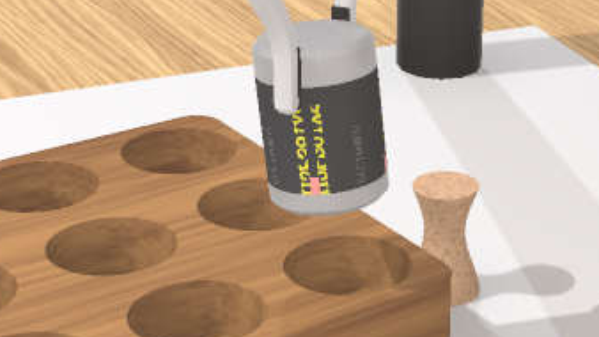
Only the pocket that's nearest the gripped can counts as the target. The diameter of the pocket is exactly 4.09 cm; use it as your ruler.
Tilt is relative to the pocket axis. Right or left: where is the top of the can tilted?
left
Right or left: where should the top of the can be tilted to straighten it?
right
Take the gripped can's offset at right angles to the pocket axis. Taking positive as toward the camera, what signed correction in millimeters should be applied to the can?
-2.4 mm
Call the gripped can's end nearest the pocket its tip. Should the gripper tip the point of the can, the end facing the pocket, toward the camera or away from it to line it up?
Away from it
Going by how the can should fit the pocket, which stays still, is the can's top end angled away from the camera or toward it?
The top end is angled 4 degrees away from the camera.
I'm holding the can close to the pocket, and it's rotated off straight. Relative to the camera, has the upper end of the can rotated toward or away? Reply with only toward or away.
away
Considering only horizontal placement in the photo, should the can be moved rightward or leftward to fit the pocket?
It should be moved rightward.
